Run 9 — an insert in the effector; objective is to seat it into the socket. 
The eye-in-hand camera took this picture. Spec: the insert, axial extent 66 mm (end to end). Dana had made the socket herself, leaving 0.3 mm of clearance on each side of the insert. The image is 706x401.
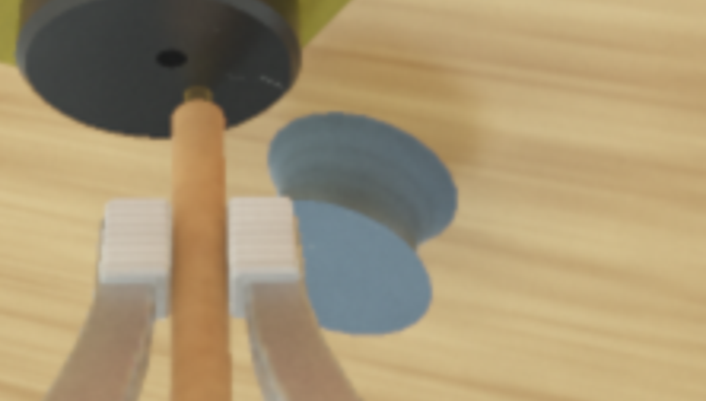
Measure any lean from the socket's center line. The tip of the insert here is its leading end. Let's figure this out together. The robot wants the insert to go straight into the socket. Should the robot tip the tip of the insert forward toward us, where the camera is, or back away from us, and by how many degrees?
Forward toward us, 19 degrees.

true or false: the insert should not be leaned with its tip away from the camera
true

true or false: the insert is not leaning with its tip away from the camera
false

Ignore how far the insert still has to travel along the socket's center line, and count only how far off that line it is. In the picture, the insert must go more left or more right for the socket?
More left

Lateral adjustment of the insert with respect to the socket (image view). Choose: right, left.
Left

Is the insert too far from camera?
Yes
